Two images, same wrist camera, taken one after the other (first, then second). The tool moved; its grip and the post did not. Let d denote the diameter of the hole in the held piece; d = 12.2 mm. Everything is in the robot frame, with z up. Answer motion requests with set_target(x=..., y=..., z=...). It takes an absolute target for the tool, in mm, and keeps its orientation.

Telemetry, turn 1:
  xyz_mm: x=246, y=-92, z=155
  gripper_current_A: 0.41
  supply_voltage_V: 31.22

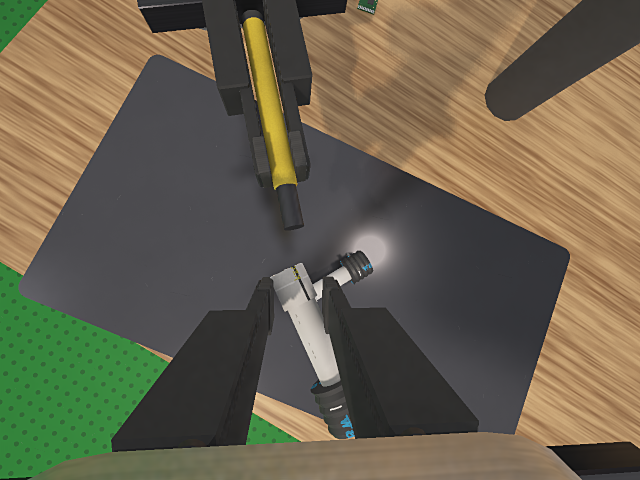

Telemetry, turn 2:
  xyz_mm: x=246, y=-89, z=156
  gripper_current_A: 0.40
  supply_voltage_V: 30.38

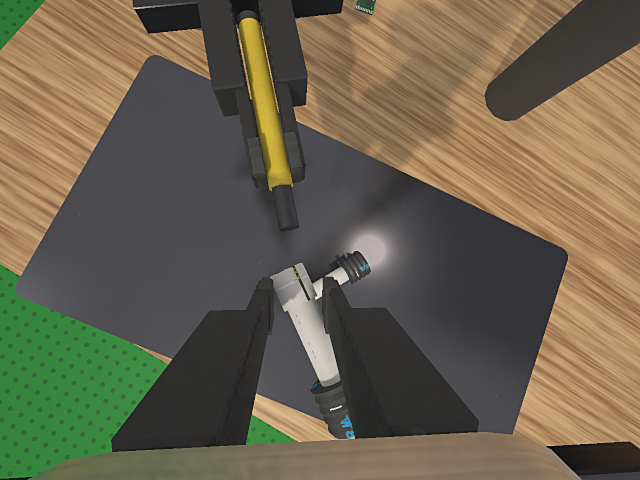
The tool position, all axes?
x=246, y=-89, z=156
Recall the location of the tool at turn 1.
x=246, y=-92, z=155
